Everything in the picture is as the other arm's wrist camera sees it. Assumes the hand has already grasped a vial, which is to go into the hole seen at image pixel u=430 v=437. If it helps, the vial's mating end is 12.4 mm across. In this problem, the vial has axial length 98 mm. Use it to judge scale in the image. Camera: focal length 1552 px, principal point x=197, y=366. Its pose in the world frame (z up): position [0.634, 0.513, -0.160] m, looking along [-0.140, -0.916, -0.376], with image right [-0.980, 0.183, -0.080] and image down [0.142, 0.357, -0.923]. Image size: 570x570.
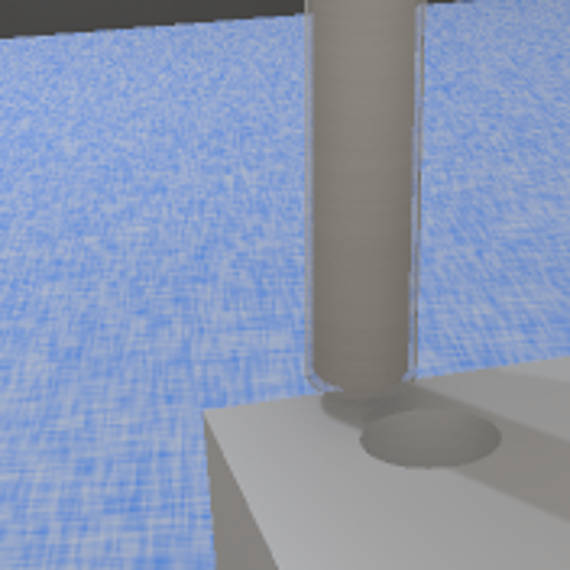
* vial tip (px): x=360, y=381
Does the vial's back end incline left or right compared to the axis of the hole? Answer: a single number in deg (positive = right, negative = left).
3
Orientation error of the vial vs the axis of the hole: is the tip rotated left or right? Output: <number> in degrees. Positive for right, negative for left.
-3
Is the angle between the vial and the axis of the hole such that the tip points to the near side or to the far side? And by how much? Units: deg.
4° to the near side
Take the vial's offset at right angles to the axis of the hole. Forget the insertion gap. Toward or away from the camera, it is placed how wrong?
Too far away from the camera
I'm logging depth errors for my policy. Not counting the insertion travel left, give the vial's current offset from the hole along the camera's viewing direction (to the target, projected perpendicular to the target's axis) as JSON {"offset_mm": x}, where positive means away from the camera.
{"offset_mm": 11.8}
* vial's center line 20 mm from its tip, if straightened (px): x=352, y=209
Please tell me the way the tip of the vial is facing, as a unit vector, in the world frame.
[0.07, 0.05, -1.00]
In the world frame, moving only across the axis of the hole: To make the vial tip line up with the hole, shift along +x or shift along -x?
-x
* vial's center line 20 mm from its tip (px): x=362, y=206
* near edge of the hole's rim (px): x=432, y=468
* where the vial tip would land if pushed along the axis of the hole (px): x=360, y=394
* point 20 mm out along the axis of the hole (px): x=425, y=255
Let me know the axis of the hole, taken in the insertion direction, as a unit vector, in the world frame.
[0.00, 0.00, -1.00]
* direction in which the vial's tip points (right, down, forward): [0.02, 0.95, 0.32]
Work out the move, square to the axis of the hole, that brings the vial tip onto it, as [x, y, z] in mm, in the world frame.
[-3.6, 13.4, 0.0]
